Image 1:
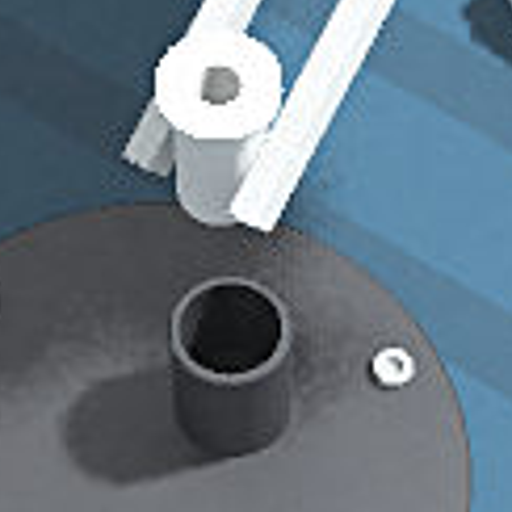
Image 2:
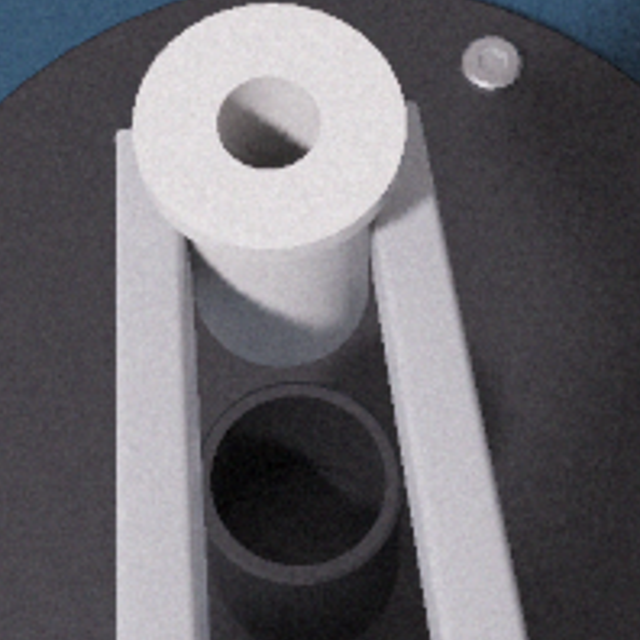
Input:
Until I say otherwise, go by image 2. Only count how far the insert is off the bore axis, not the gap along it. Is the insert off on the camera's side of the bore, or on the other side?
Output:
the other side

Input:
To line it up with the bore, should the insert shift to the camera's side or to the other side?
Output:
the camera's side
